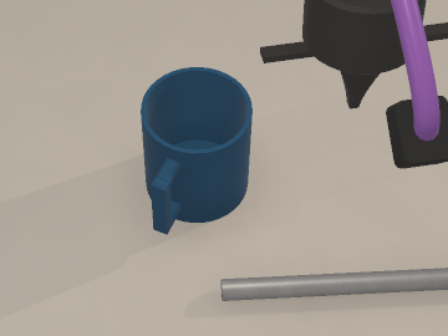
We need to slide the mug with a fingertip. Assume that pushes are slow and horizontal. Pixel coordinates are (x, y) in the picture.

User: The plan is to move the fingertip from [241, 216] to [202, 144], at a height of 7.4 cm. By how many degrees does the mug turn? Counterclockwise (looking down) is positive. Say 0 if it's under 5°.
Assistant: 0
